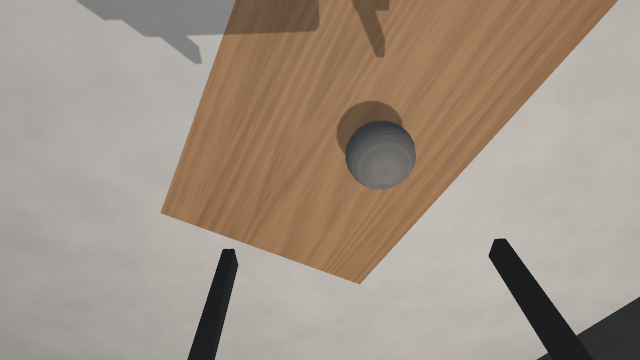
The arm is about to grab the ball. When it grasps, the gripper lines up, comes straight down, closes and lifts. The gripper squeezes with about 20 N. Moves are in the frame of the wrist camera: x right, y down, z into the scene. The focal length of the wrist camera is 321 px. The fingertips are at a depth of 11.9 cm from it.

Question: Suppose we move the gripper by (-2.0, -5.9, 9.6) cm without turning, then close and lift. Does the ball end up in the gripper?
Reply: No

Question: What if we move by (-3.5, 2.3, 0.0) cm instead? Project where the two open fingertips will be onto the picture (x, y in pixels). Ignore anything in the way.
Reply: (142, 316) and (395, 306)

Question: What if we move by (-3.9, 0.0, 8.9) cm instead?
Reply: (212, 223) and (356, 217)
